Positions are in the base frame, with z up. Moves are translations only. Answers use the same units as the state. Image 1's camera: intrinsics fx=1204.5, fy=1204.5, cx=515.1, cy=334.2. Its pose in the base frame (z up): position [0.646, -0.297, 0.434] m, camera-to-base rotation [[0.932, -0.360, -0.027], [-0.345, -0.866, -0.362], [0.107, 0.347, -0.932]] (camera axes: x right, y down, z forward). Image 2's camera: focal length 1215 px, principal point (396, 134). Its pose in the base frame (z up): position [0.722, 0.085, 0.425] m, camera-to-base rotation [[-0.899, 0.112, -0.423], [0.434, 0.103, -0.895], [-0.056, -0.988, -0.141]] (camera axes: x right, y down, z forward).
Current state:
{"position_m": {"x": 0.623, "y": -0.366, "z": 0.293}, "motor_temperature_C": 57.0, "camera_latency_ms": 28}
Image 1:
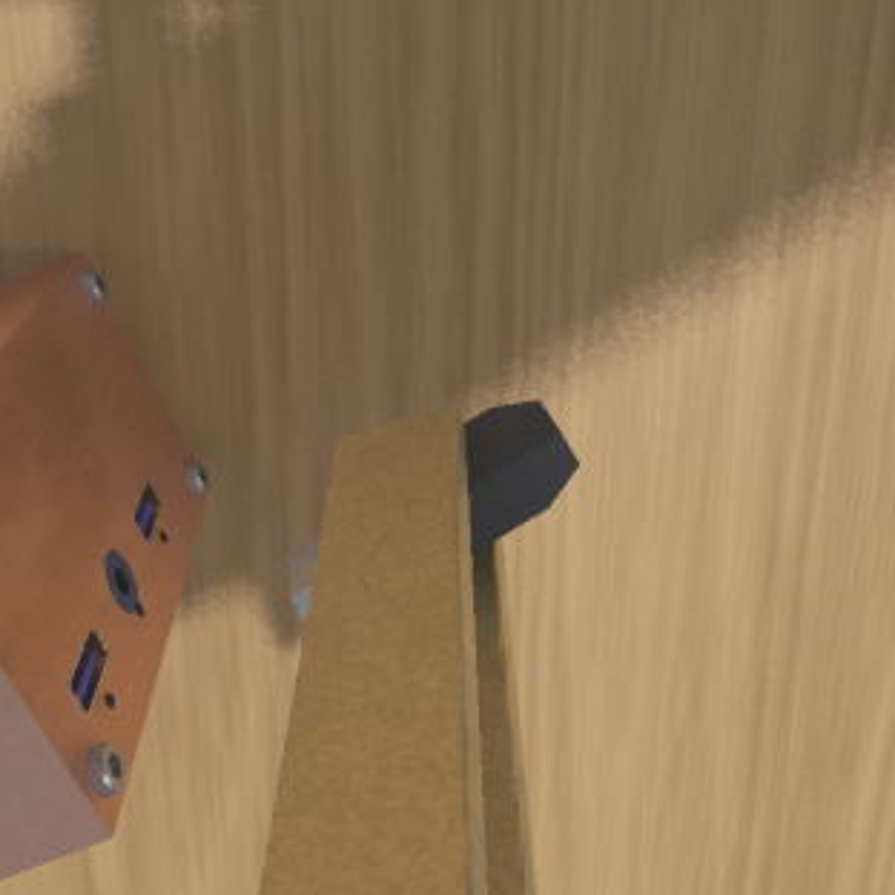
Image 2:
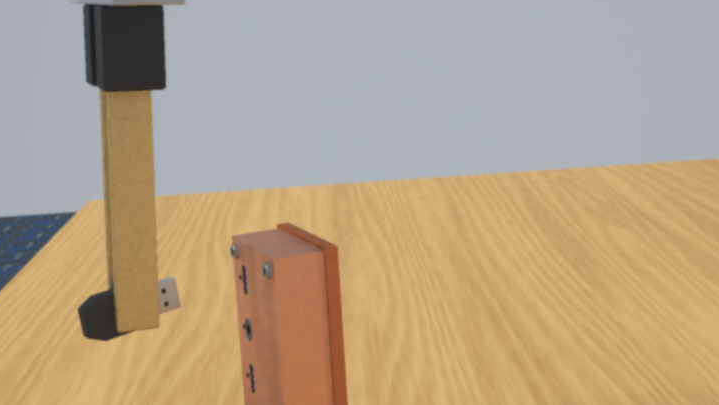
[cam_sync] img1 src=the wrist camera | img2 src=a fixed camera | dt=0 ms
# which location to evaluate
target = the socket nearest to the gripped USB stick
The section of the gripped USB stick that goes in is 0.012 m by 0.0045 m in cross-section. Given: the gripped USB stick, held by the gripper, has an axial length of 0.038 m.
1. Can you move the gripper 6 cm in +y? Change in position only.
{"x": 0.000, "y": 0.060, "z": 0.000}
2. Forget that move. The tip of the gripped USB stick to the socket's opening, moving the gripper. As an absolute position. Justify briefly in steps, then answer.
Now at {"x": 0.623, "y": -0.366, "z": 0.293}
Move by {"x": -0.028, "y": 0.000, "z": 0.000}
x: 0.623 - 0.028 = 0.595
y: -0.366 + 0.000 = -0.366
z: 0.293 + 0.000 = 0.293
=> {"x": 0.595, "y": -0.366, "z": 0.293}
